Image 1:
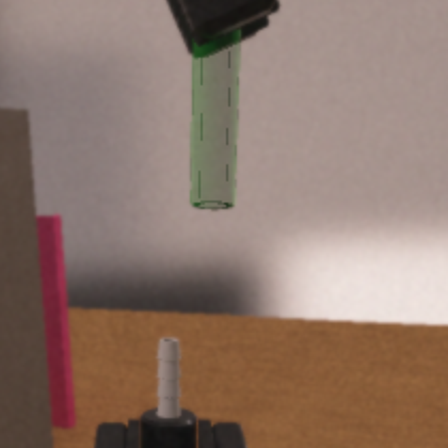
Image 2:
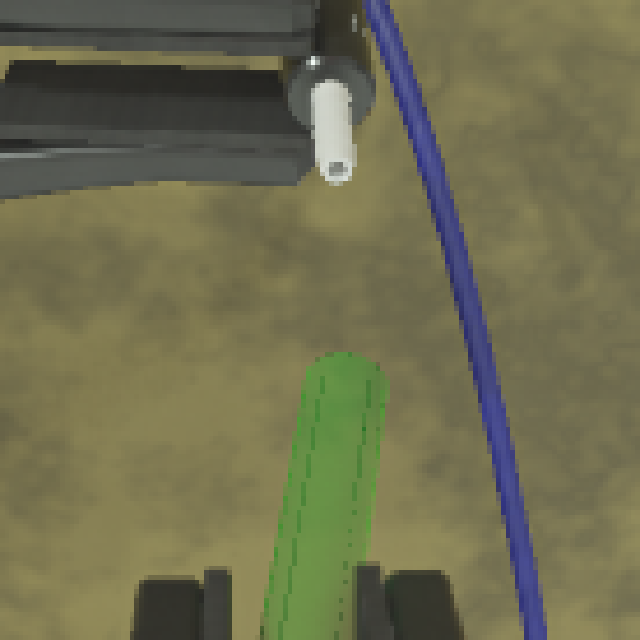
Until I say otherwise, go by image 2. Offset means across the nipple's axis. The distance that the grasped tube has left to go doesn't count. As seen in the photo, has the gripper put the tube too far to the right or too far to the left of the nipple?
It has put it too far to the left.
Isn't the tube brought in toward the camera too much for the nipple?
No
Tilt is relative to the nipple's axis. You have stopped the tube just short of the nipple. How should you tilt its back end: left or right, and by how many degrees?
Right, 9°
